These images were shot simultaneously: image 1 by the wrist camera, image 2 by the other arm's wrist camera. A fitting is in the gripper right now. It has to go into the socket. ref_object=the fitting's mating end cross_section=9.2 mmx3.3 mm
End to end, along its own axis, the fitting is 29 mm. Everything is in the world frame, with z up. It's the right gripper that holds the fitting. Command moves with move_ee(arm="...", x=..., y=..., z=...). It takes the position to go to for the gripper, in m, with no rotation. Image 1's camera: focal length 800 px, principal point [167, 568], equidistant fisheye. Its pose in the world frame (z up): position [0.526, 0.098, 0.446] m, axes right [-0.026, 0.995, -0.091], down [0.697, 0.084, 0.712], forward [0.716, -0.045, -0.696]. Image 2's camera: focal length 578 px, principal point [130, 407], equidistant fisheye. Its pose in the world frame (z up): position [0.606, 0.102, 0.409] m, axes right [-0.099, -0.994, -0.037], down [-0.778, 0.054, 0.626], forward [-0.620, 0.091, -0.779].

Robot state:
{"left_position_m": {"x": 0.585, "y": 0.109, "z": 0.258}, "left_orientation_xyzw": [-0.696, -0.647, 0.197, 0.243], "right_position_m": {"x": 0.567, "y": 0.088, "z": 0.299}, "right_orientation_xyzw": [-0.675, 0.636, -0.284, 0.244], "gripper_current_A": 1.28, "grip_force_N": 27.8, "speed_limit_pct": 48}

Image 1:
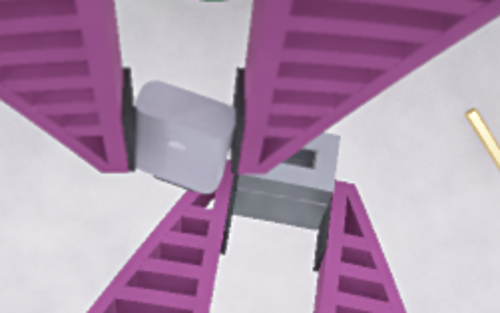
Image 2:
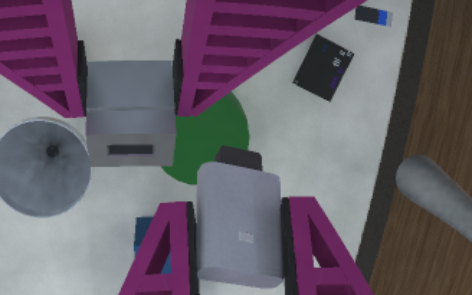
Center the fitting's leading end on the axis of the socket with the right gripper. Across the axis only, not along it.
move_ee(arm="right", x=0.557, y=0.112, z=0.289)
